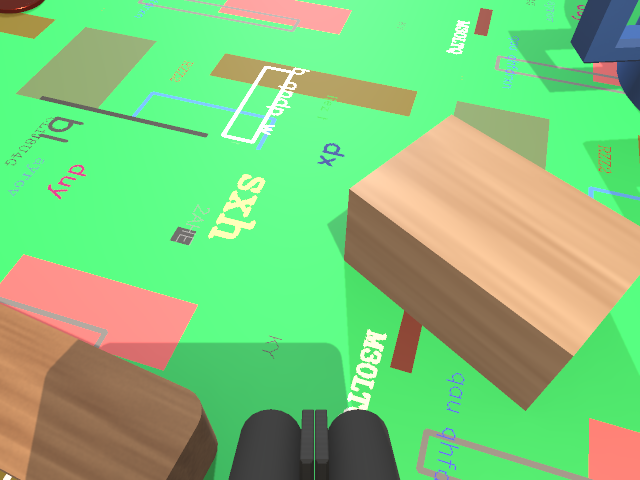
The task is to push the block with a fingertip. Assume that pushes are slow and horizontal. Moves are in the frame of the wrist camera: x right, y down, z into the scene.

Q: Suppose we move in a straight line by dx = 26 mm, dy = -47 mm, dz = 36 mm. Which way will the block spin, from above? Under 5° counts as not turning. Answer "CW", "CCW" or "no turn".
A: CW

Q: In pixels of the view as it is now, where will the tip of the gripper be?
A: [416, 212]

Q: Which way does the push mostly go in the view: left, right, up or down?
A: up

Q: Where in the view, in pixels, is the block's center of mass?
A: [485, 252]

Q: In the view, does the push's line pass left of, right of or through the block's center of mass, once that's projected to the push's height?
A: Left of it
